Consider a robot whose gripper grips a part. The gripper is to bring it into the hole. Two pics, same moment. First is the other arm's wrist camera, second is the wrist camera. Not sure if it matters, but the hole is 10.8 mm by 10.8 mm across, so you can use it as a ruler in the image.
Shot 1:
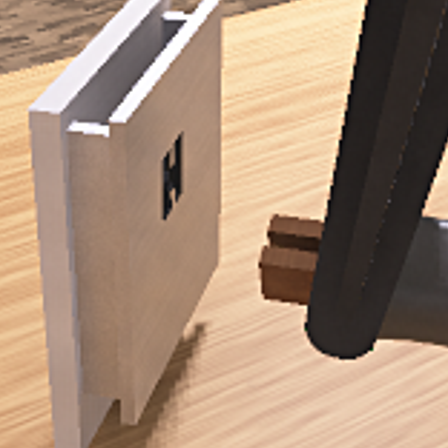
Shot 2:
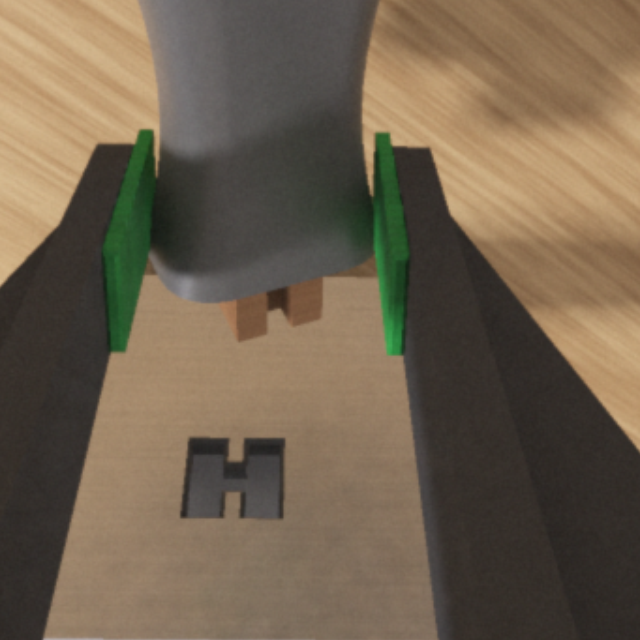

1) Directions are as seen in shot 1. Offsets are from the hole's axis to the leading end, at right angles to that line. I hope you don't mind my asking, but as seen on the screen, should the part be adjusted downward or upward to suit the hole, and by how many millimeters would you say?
Upward, 11 mm
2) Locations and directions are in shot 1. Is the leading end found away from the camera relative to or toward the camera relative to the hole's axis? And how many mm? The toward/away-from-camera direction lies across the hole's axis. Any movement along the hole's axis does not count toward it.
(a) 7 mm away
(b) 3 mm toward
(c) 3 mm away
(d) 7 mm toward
c
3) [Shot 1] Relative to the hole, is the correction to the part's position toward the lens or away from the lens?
Toward the lens
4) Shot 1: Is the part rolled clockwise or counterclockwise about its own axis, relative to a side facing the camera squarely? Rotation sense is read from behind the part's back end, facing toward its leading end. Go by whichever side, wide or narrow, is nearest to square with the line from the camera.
Clockwise
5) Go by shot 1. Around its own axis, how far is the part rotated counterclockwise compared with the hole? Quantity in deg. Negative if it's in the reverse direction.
22.5
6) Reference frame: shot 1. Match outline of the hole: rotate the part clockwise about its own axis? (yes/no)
Yes
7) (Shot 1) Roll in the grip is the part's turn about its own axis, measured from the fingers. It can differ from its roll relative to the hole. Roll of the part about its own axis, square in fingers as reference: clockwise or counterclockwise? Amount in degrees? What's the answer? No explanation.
Counterclockwise, 22.5 degrees
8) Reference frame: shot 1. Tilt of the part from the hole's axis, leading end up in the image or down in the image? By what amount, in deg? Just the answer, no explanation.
Down, 0.1 degrees
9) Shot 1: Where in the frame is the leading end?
(267, 256)
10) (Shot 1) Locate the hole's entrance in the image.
(172, 176)
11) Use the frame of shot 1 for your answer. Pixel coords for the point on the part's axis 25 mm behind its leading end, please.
(413, 277)
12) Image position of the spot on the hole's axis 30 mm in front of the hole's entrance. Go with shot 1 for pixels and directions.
(346, 199)
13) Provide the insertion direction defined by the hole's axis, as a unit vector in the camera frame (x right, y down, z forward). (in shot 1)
[-0.97, -0.15, 0.21]
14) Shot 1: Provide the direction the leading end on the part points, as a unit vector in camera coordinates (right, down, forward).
[-0.97, -0.14, 0.21]
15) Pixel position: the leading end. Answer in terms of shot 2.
(264, 303)
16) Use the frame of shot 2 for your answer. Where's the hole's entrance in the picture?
(234, 476)
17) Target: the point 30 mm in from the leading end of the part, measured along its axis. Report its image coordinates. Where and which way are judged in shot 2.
(261, 90)
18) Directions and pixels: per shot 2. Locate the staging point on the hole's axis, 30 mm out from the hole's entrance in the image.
(228, 287)
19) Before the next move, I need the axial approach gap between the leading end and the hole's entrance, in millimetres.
18 mm
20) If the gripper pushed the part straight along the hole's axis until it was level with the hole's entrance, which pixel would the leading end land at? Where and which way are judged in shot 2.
(265, 406)
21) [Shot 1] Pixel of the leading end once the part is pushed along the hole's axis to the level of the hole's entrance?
(167, 242)
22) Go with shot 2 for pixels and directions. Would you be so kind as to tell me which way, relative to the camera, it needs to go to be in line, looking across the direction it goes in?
Toward the camera
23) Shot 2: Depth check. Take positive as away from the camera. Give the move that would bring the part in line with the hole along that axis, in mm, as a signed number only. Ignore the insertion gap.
-11
